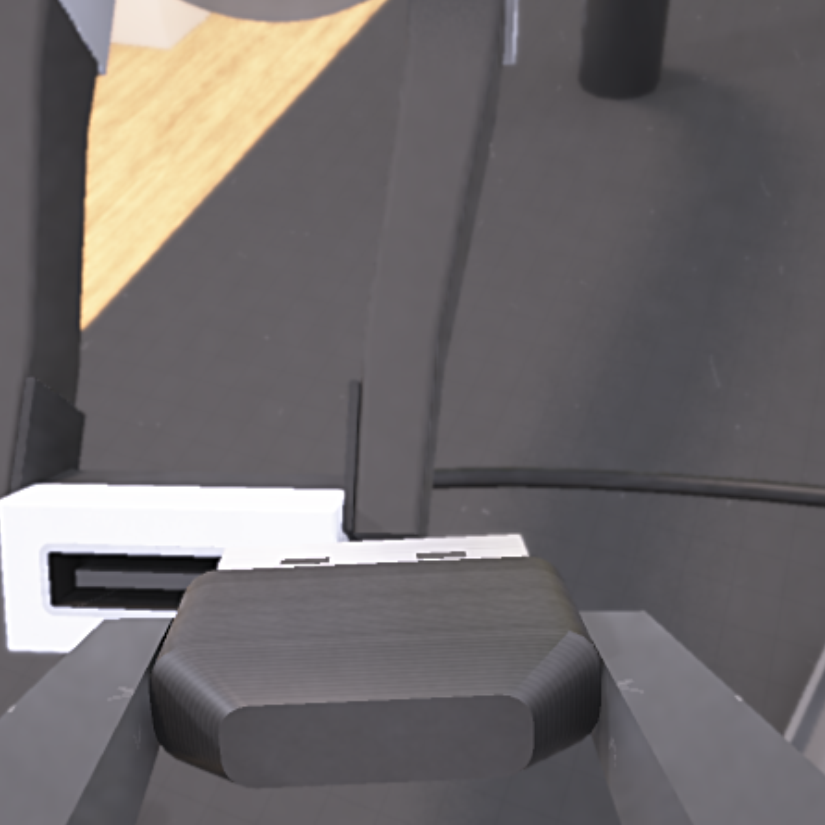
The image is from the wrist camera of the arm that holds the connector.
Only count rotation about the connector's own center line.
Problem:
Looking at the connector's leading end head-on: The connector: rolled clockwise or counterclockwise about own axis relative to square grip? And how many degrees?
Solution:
Clockwise, 2 degrees
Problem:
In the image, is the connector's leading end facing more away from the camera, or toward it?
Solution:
Away
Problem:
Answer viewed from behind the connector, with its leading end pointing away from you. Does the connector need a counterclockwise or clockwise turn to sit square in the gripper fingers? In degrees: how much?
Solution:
Clockwise, 2 degrees
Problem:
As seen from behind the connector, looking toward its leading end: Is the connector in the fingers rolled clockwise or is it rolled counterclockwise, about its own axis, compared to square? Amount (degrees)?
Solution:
Counterclockwise, 2 degrees
